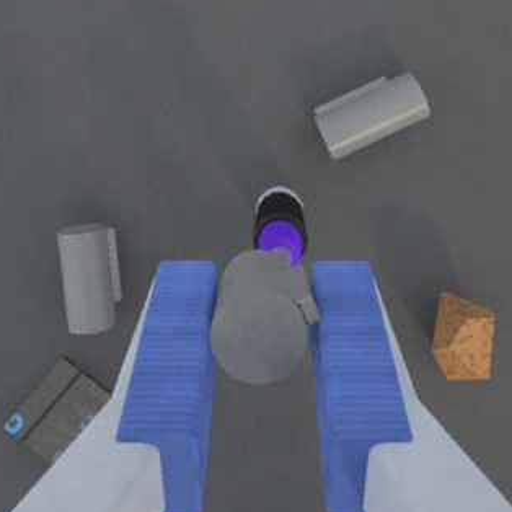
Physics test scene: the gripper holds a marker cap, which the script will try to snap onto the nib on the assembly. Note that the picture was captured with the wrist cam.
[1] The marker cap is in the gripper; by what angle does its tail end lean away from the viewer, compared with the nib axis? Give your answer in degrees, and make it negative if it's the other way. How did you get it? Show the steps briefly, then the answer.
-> Leading end at (258, 285)
30 mm back along its center line: (258, 334)
If it were straight, that would be at (252, 349)
The difference has a component of 15.7 px toward the viewer
At about 6.37 px/mm, that's 15.7 / 6.37 = 2.5 mm
Its tail end leans asin(2.5 / 30) = 5° that way, so its leading end points away from the viewer
So: -5
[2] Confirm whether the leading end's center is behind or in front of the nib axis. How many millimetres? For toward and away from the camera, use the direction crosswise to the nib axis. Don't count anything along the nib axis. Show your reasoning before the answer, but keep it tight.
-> Leading end at (258, 285), nib at (280, 270)
Gap along the axis ≈ 11.7 mm
Pushed straight on, it lands at (259, 267)
Its miss has a component of 2.1 px toward the viewer
Scale that way ≈ 4.52 px/mm
Offset = 2.1 / 4.52 = 0.5 mm
So: 0.5 mm in front
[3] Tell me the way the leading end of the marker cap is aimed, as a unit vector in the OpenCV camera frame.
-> [-0.01, -0.05, 1.00]
